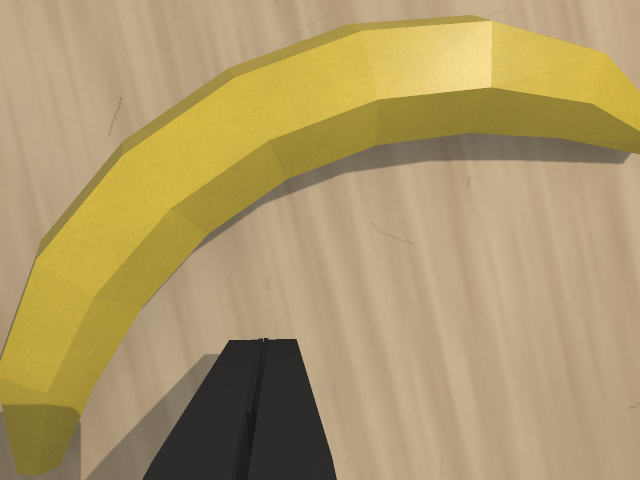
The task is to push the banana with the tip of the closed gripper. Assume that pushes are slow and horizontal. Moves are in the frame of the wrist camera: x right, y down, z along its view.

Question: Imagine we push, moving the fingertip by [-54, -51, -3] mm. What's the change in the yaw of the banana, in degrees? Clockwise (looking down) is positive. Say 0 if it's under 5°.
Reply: 33

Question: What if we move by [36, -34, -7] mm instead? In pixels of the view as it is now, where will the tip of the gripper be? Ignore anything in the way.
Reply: [423, 217]

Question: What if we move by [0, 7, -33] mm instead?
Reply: [239, 456]

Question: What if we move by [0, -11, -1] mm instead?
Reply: [264, 315]

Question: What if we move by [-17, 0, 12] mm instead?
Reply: [205, 348]
